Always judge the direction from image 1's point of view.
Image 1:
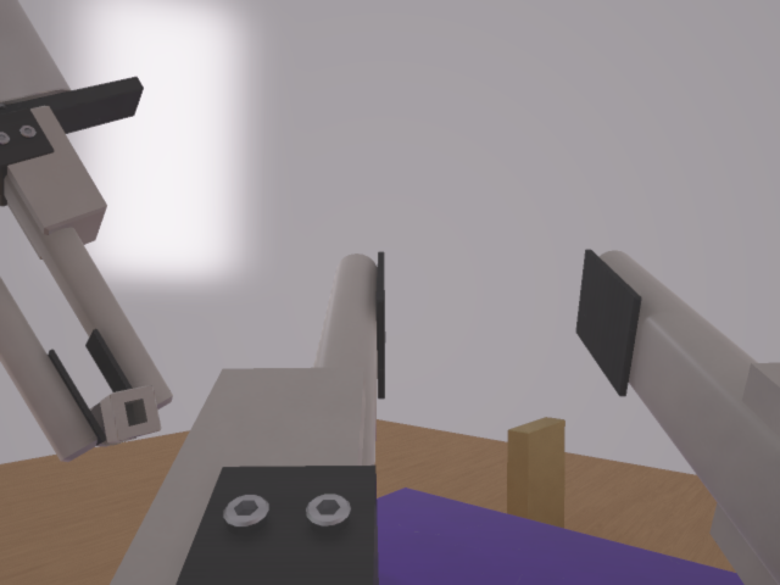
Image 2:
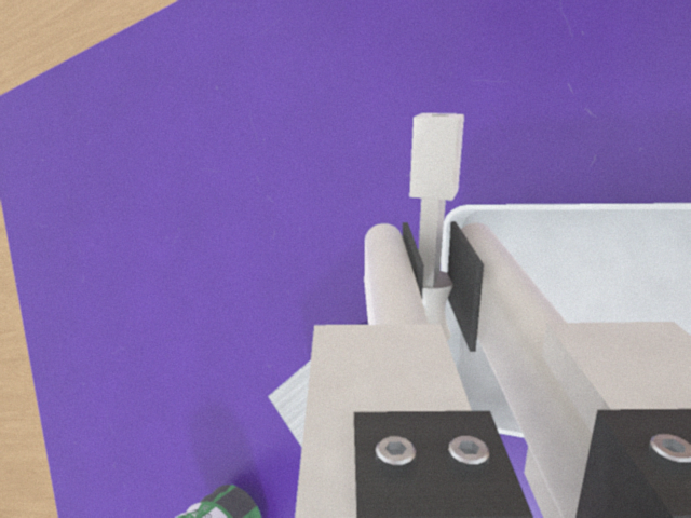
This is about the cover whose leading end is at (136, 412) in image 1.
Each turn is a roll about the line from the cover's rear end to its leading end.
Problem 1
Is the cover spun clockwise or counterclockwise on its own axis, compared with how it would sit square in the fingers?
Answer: clockwise
